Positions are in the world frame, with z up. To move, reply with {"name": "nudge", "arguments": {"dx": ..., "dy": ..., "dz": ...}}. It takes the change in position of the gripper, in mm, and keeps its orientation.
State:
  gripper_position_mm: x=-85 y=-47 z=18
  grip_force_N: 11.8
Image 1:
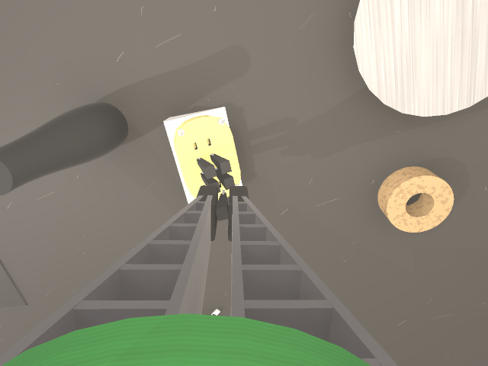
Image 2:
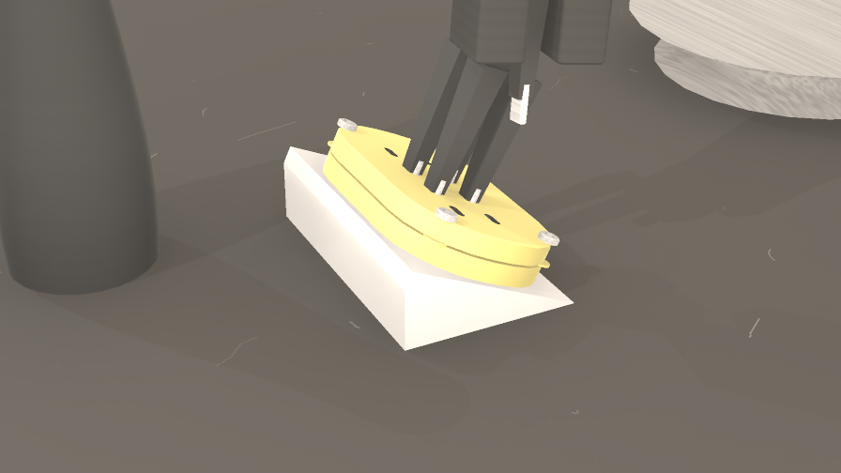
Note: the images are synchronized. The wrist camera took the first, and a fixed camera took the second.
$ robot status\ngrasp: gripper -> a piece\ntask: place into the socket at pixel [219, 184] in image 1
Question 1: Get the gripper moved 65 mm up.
{"name": "nudge", "arguments": {"dx": 0, "dy": 0, "dz": 65}}
